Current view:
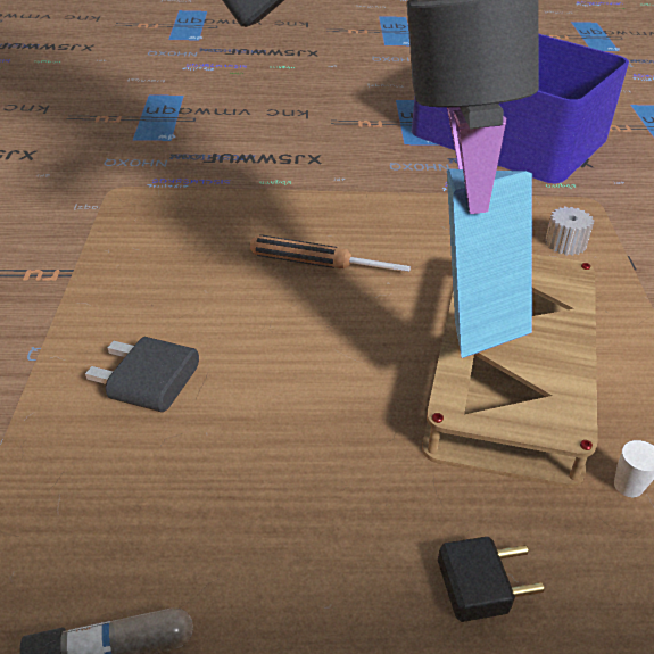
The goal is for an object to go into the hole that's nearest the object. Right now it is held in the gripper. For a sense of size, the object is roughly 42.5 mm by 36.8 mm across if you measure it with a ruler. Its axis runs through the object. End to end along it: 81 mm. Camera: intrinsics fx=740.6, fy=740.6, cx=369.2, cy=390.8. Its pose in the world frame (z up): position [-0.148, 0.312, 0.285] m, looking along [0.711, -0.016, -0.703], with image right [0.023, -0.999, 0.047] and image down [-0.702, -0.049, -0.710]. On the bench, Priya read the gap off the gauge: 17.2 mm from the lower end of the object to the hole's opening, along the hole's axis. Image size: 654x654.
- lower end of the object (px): (482, 338)
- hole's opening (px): (497, 385)
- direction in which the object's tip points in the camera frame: [0.11, 0.87, 0.49]
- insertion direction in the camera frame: [-0.05, 0.71, 0.70]
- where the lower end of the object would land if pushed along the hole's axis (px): (477, 363)

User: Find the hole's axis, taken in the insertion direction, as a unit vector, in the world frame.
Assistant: [0.00, 0.00, -1.00]

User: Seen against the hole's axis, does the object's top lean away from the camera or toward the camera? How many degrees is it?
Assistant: away, 13°

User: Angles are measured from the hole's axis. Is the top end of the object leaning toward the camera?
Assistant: No

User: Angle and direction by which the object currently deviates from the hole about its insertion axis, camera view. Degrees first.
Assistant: 11° counterclockwise

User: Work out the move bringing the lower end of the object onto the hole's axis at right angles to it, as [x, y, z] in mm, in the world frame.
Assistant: [-15.8, -8.8, 0.0]

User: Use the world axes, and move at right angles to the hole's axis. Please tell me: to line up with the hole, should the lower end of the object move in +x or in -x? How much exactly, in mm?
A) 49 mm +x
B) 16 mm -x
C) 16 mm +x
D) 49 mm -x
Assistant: B

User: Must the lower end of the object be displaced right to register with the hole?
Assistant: yes

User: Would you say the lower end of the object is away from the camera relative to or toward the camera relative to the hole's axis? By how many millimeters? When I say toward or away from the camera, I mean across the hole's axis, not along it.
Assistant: away, 13 mm

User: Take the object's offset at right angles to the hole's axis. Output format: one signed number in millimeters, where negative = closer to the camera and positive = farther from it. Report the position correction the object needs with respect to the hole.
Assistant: -13

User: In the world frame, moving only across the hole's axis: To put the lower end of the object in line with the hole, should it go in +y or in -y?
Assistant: -y

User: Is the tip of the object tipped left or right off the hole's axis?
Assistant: right
